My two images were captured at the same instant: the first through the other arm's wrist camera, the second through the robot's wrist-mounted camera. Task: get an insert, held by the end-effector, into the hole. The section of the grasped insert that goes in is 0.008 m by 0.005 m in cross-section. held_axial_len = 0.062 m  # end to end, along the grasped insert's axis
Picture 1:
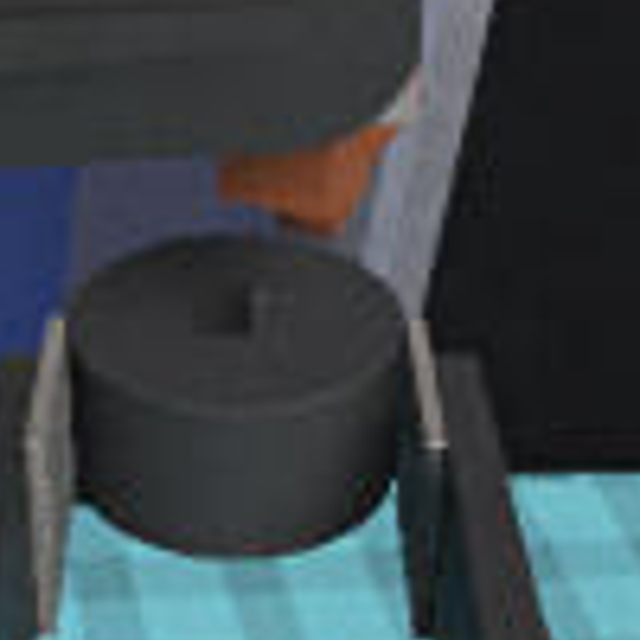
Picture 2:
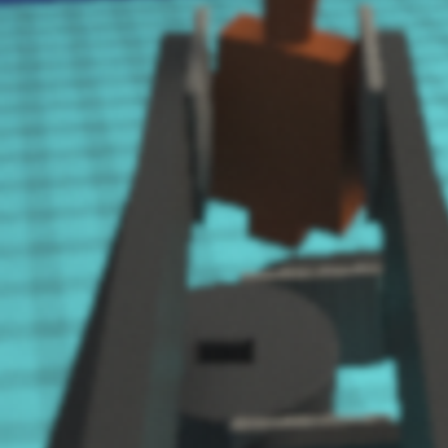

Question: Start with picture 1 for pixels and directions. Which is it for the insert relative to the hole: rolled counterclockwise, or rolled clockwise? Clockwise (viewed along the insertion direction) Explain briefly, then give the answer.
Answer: Across its tip, its midline runs from (293, 206) to (349, 219)
Matched to the hole, that would run from (290, 212) to (351, 213)
So it's rolled about 24° clockwise
So: Clockwise
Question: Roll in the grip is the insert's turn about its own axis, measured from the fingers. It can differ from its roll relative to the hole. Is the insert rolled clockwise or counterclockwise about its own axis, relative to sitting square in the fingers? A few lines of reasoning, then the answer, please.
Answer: Across its tip, its midline runs from (293, 206) to (349, 219)
Square in the fingers, that would run from (290, 212) to (351, 213)
So it's rolled about 24° clockwise
So: Clockwise
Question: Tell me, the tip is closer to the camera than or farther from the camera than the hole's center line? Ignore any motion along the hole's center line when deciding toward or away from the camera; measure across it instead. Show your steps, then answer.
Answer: Picture 1: tip at (321, 212), hole at (219, 309)
Picture 2: tip at (279, 237), hole at (224, 352)
Let g be the gap along the axis, d the offset away from picture 1's camera, and s the offset to the right in picture 1
s ≈ 8.6 mm
In picture 1 it looks 7.9 mm out along the axis: 0.85 g + 0.52 d - 0.02 s = 7.9
In picture 2 it looks 8.4 mm across the axis (right is positive): -0.99 d + 0.1 s = 8.4
Solving: g = 14.2 mm, d = -7.6 mm
So: Closer
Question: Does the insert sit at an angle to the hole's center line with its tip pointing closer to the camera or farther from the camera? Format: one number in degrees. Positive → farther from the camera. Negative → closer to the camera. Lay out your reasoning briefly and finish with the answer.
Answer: If it were straight, the insert would be seen about 62° from end-on
It's seen about 59° from end-on
Its tail end leans 62 - 59 = 3° closer to the camera, so its tip points farther from the camera
So: 3
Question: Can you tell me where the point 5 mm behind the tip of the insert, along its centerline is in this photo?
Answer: (323, 159)
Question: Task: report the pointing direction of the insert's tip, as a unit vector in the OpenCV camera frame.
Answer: [0.00, 0.83, 0.56]
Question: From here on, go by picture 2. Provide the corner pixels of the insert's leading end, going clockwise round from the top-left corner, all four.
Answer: (260, 220), (312, 235), (298, 254), (245, 239)
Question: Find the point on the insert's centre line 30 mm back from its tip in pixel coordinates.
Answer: (287, 47)
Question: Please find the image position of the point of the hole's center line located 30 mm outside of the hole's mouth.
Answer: (215, 176)
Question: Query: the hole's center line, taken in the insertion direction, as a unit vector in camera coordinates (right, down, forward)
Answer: [0.01, 0.90, 0.43]
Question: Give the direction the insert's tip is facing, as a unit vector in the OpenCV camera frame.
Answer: [-0.03, 0.90, 0.42]
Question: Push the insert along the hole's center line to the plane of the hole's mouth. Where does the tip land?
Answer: (280, 314)
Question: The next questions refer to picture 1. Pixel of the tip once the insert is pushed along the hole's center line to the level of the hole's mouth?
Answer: (316, 356)
